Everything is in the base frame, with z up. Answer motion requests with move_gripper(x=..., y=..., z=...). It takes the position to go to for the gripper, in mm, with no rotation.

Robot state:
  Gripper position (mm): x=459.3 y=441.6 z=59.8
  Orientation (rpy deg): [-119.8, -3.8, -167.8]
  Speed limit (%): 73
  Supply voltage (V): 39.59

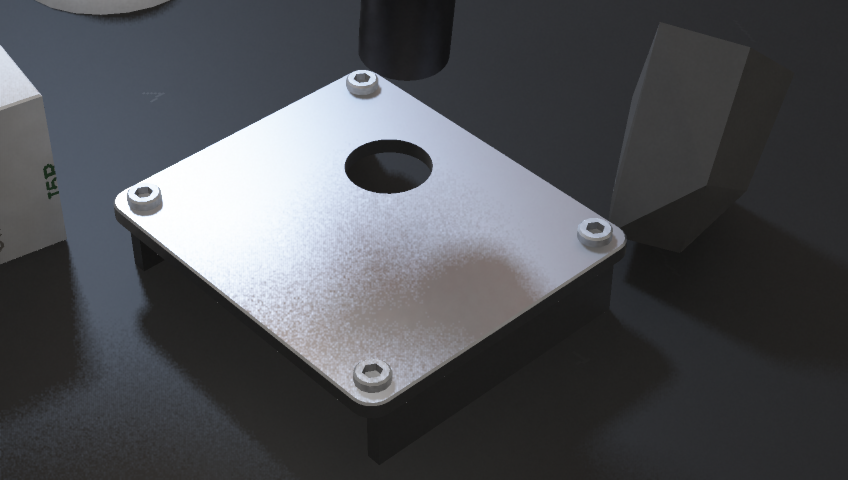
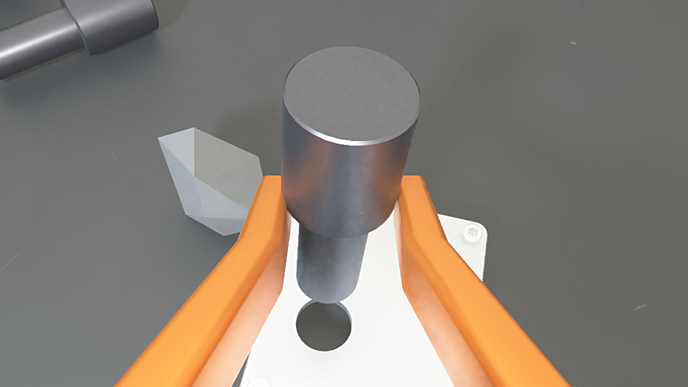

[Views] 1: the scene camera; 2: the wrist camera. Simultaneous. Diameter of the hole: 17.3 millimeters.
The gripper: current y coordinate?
441.6
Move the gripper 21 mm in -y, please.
move_gripper(x=459.3, y=420.6, z=59.8)
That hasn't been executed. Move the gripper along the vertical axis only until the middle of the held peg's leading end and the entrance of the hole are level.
move_gripper(x=459.3, y=441.6, z=31.6)
